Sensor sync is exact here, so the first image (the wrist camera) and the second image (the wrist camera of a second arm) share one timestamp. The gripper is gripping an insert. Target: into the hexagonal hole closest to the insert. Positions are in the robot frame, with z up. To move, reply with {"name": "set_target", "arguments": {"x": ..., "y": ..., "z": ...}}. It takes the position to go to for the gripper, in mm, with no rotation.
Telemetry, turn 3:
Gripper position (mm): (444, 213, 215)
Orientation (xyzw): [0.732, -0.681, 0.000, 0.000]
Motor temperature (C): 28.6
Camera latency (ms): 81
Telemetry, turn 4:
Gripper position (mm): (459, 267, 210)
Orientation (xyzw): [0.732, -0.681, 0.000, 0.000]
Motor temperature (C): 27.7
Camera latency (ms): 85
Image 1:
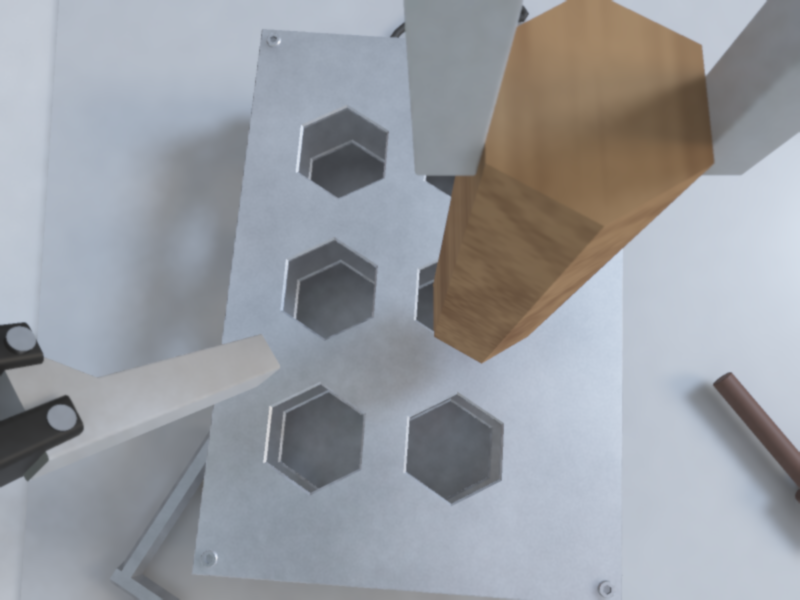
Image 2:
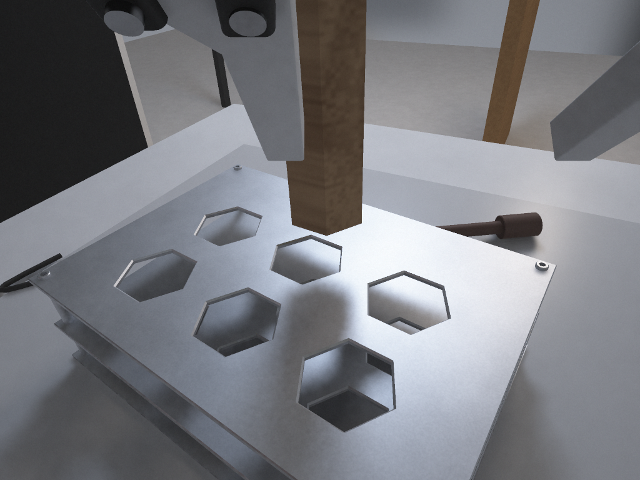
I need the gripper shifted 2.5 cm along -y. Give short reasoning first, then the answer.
Now at (459, 267, 210)
Move by (0, -25, 0)
x: 459 + 0 = 459
y: 267 - 25 = 242
z: 210 + 0 = 210
So: {"name": "set_target", "arguments": {"x": 459, "y": 242, "z": 210}}
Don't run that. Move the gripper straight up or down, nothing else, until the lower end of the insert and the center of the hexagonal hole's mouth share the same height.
{"name": "set_target", "arguments": {"x": 459, "y": 267, "z": 183}}
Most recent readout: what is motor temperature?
27.7 C
